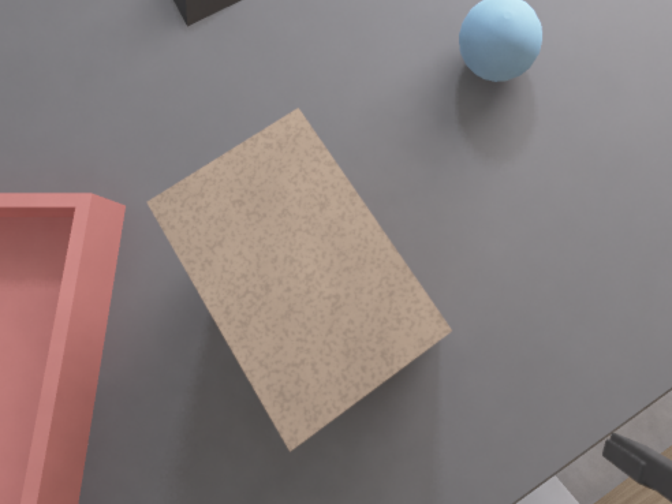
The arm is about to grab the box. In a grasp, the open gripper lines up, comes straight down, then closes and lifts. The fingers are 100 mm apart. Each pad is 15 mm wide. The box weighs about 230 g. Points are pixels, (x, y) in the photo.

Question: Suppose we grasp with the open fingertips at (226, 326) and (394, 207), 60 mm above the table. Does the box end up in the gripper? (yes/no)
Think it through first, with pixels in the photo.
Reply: Way in: clear.
The fingers overlap it by 38 mm from their tips.
Width at the pads: 77 mm
Once gripped, the pads press on it head-on.
Weight: about 230 g
Center of mass: (317, 273), 3 mm horizontally from the middle of where it's gripped
The pads can hold that.
Answer: yes
